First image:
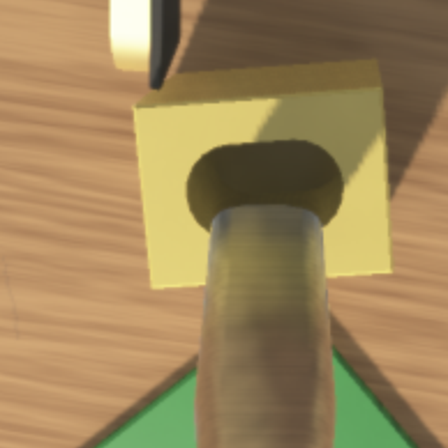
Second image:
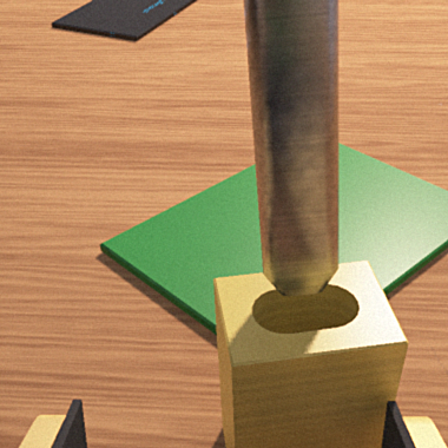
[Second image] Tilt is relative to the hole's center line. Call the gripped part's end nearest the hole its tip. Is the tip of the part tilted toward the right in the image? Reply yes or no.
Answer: yes

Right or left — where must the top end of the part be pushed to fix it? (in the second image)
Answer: It must be pushed to the right.

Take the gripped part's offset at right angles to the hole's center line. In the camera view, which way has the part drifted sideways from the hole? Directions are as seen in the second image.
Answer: To the left

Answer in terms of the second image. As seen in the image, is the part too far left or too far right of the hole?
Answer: Too far left

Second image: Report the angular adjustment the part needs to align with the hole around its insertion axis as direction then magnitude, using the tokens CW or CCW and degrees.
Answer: CCW 5

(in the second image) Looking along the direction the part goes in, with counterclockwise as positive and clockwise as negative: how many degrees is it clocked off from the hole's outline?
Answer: -5°

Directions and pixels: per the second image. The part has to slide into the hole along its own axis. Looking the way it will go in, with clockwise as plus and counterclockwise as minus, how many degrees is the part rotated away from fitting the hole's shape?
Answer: +5°

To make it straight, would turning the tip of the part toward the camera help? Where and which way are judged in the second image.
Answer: No

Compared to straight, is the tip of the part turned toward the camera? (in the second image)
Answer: Yes

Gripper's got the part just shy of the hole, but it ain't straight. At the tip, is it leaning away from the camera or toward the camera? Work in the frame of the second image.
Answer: Toward

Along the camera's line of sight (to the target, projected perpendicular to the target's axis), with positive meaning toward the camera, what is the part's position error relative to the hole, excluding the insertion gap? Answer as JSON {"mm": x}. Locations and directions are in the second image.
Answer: {"mm": -3}

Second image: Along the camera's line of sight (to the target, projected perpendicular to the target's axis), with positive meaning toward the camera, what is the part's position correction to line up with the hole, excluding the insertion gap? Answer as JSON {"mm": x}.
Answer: {"mm": 3}

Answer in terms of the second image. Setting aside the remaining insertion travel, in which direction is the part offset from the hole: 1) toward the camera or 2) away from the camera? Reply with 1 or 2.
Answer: 2
